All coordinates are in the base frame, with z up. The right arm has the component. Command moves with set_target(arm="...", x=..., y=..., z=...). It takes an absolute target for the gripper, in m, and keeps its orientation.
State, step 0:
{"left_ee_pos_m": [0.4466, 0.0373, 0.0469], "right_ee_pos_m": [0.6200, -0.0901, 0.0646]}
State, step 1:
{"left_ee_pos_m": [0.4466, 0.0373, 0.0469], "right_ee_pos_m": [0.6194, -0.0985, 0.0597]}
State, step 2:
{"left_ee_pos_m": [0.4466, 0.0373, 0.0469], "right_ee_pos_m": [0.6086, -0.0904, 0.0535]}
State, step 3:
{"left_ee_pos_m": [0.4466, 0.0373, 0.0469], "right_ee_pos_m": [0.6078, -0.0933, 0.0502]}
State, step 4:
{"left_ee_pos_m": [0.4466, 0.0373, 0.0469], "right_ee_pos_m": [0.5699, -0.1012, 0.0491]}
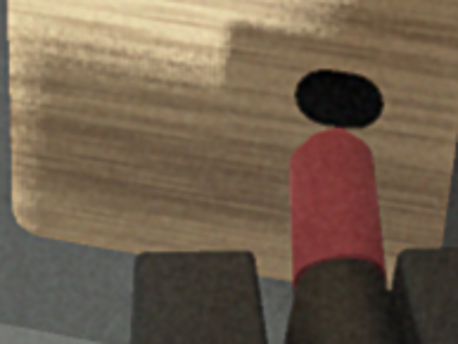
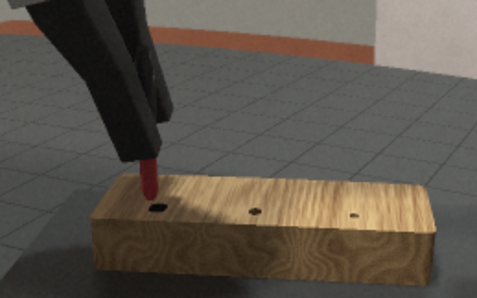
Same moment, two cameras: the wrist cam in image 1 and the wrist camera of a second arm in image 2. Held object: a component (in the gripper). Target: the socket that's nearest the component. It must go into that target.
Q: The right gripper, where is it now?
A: [0.5699, -0.1012, 0.0491]
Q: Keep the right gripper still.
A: set_target(arm="right", x=0.5699, y=-0.1012, z=0.0491)
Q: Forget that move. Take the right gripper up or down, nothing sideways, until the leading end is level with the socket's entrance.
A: set_target(arm="right", x=0.5699, y=-0.1012, z=0.0457)
